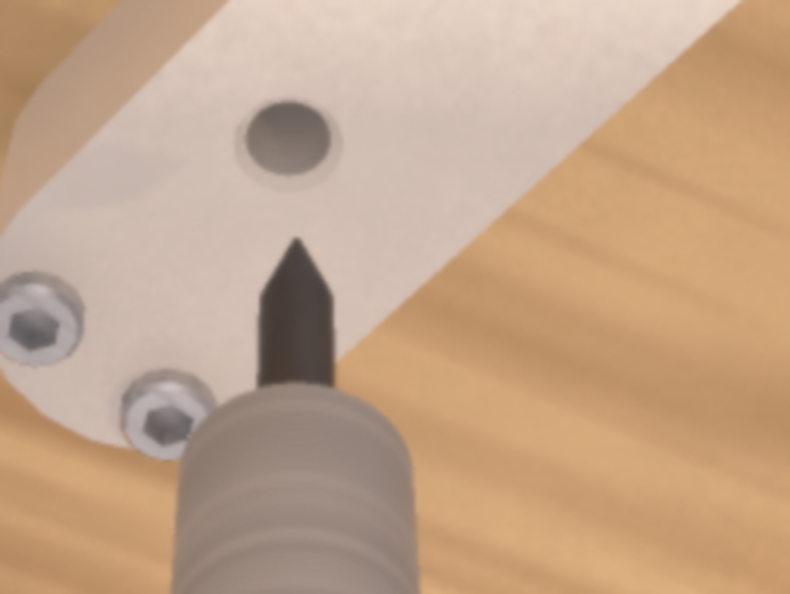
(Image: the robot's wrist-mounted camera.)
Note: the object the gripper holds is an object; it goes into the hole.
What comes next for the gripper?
It's lined up and straight, so slide it straight in.
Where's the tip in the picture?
[296, 242]
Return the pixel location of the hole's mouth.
[288, 145]
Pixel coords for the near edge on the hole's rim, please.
[288, 107]
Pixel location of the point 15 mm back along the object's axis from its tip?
[296, 408]
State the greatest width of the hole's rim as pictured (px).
86 px
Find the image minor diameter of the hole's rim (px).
74 px
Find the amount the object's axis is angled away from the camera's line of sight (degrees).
32 deg
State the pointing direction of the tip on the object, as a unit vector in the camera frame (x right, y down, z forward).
[0.01, -0.52, 0.85]
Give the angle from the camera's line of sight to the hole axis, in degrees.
30 deg
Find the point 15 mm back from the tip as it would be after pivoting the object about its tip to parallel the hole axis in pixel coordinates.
[296, 408]
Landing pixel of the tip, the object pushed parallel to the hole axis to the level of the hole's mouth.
[296, 144]
